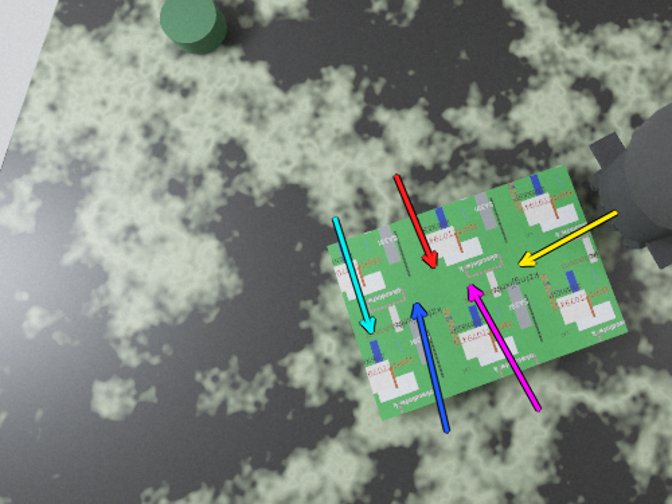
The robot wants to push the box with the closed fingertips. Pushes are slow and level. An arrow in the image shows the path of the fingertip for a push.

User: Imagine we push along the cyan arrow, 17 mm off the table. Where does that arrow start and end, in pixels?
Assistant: From (335, 218) to (370, 330)

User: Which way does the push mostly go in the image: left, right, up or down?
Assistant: down

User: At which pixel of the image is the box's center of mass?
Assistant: (475, 288)

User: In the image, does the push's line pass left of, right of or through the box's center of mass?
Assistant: Left of it

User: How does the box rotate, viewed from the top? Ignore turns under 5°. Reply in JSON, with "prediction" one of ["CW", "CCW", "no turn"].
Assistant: {"prediction": "CCW"}
